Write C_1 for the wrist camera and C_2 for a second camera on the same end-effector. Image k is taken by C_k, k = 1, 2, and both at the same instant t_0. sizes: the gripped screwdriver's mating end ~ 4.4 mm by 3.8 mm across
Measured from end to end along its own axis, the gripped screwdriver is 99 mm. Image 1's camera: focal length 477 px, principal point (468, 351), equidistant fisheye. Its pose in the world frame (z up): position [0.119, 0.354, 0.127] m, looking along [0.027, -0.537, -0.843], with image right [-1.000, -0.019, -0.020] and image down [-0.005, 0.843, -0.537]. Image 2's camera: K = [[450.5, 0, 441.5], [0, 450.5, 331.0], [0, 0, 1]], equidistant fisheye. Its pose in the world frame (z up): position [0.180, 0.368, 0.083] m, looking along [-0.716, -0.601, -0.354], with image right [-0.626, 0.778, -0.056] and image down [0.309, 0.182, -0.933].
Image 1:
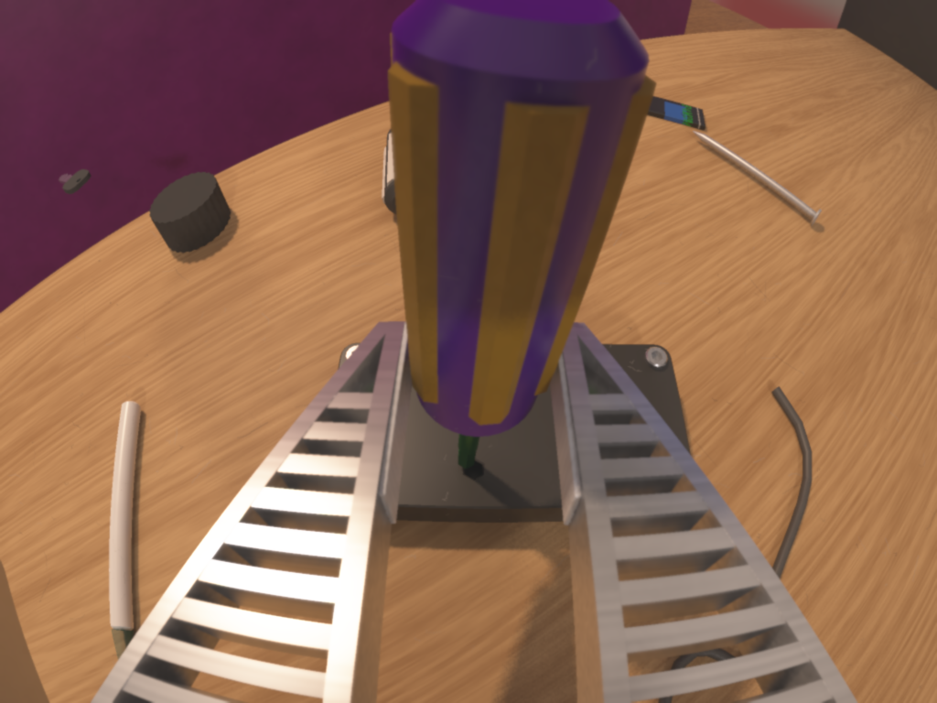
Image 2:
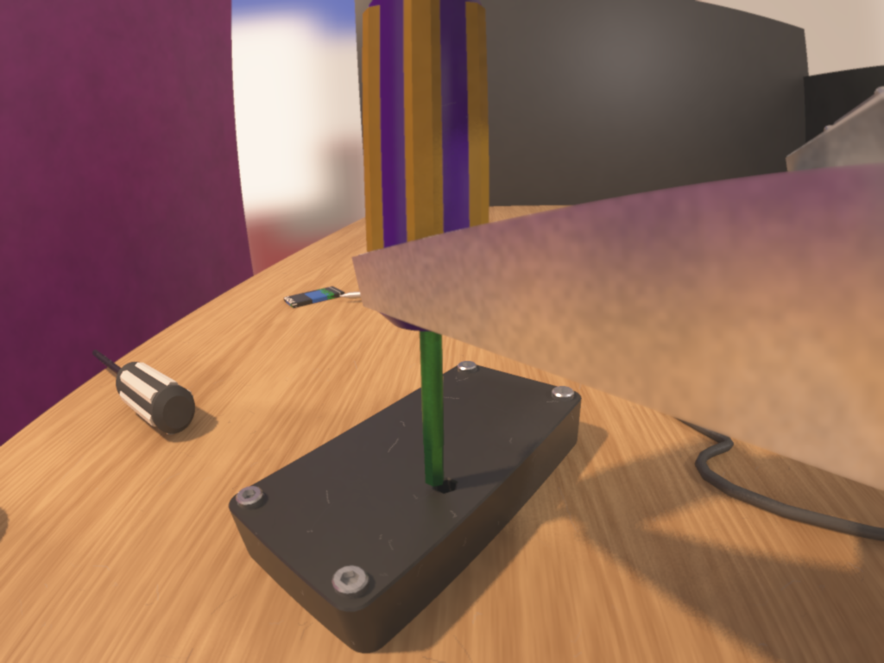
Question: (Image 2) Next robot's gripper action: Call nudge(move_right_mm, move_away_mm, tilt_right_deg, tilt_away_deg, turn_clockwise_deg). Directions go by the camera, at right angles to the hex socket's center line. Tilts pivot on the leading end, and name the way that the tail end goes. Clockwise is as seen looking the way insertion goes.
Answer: nudge(2.4, 0.4, -2, -3, 0)
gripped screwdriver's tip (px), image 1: (465, 460)
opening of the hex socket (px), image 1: (473, 468)
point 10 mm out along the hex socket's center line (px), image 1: (473, 454)
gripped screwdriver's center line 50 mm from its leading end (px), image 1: (481, 345)
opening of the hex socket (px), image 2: (445, 485)
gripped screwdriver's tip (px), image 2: (434, 481)
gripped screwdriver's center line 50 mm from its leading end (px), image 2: (428, 251)
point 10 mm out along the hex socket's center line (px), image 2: (443, 449)
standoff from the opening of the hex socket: 1.6 mm
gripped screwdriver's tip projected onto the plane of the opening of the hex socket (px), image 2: (435, 487)
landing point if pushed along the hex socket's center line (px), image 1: (466, 462)
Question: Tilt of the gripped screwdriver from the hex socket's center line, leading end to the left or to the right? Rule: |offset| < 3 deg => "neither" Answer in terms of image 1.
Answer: left
